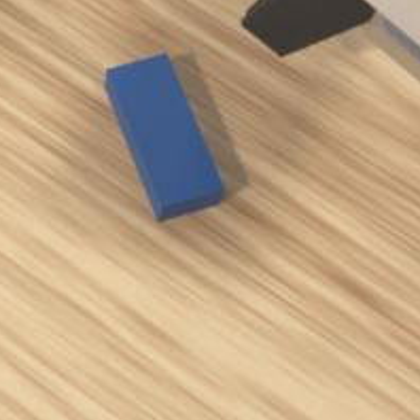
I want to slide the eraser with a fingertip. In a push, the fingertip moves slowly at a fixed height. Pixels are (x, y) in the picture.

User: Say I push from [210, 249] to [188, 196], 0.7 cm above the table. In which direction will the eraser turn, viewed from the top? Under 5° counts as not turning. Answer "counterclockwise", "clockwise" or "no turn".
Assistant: no turn
